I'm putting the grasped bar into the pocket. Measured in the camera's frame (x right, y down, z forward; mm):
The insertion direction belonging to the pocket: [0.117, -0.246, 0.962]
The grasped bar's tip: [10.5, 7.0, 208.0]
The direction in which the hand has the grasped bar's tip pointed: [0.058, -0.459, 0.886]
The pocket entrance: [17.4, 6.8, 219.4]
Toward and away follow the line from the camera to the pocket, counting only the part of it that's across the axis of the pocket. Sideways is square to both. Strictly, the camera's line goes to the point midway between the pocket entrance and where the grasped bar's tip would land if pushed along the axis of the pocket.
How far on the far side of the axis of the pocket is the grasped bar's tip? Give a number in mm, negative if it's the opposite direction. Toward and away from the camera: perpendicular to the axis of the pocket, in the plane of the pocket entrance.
-1.6

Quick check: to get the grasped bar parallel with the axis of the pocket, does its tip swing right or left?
Right

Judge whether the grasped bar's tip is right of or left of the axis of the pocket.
Left

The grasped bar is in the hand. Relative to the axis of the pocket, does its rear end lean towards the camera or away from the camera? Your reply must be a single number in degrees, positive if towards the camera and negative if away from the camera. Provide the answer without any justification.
-12.3
